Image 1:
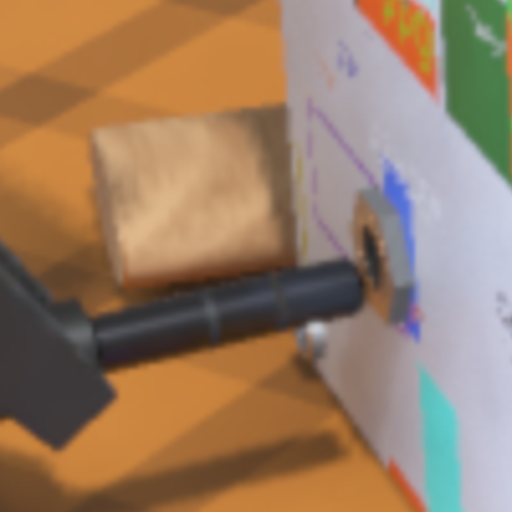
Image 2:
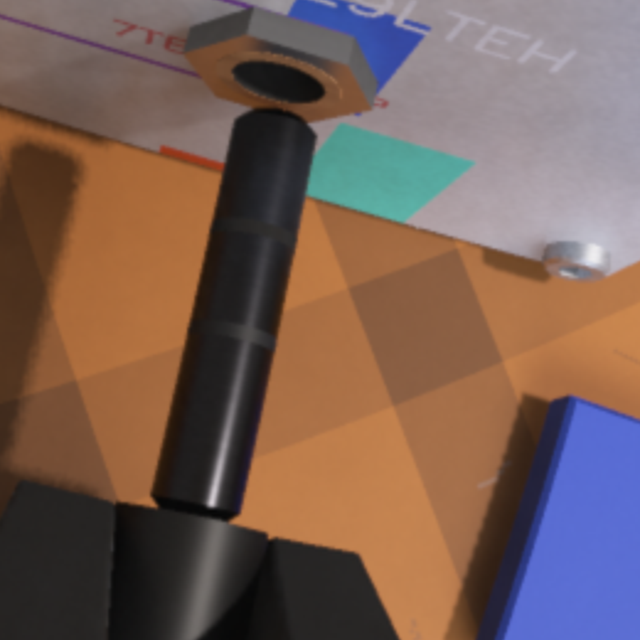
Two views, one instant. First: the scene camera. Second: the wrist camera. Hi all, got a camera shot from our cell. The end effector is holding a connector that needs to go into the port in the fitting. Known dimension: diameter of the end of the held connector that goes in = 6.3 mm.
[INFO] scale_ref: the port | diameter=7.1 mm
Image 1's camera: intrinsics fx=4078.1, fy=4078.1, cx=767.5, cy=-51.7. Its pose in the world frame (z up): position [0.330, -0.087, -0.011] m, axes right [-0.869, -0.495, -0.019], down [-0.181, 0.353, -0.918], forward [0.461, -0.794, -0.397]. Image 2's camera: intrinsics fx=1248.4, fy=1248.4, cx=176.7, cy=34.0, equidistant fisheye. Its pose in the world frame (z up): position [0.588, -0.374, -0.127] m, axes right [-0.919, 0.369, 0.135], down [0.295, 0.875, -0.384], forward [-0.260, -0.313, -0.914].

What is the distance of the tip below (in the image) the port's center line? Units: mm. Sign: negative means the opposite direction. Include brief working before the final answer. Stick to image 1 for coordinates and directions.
Tip at x=359, y=283, port at x=372, y=257
Gap along the axis ≈ 1.9 mm
Pushed straight in, it lands at x=376, y=280
Its miss has a component of 22.7 px toward the bottom of the picture
Scale that way ≈ 9.47 px/mm
Offset = 22.7 / 9.47 = 2.4 mm
Final answer: 2.4
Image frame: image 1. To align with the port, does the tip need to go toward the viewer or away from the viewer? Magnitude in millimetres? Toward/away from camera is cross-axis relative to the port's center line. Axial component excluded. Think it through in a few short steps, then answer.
Image 1: tip at x=359, y=283, port at x=372, y=257
Image 2: tip at x=277, y=118, port at x=278, y=82
Let g be the gap along the axis, d the offset away from image 1's camera, and s the offset downward in image 1
s ≈ 2.4 mm
In image 1 it looks 1.9 mm out along the axis: 0.97 g + 0.26 d = 1.9
In image 2 it looks 0.6 mm across the axis (right is positive): -0.93 d + 0.37 s = 0.6
Solving: g = 1.9 mm, d = 0.3 mm
Final answer: 0.3 mm toward
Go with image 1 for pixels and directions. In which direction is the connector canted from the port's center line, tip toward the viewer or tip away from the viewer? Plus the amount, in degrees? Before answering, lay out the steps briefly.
If it were straight, the connector would be seen about 75° from end-on
It's seen about 73° from end-on
Its tail end leans 75 - 73 = 2° toward the viewer, so its tip points away from the viewer
Final answer: 2 deg away
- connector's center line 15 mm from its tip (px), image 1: x=223, y=315
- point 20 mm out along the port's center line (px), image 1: x=189, y=296
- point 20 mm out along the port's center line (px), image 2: x=211, y=343
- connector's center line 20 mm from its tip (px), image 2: x=222, y=379
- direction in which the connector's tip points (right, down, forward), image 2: [0.22, -0.89, 0.41]
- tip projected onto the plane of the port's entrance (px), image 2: x=283, y=96
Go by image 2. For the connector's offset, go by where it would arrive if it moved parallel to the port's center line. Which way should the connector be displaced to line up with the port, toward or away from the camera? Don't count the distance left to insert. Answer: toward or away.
toward
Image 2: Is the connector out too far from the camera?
Yes
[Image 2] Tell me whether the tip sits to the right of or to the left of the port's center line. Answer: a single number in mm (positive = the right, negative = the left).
0.6
